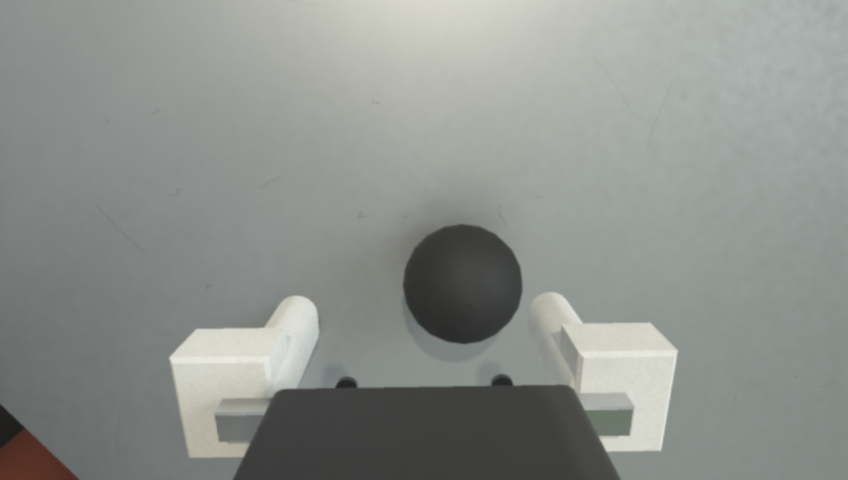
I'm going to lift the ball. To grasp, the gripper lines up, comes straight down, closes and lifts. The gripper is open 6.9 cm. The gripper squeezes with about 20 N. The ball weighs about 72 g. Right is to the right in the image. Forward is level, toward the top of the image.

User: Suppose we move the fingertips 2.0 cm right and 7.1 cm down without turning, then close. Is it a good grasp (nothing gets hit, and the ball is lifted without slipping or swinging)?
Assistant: No

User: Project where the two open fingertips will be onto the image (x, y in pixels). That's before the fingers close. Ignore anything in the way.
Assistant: [392, 251] and [536, 249]

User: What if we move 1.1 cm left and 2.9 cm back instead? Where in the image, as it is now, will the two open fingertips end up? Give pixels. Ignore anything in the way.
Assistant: [292, 395] and [489, 392]

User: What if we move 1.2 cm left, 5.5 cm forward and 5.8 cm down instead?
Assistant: [309, 135] and [476, 133]

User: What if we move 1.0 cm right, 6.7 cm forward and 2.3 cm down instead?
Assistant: [350, 109] and [555, 106]

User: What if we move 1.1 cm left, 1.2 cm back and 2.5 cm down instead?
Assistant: [306, 317] and [483, 314]
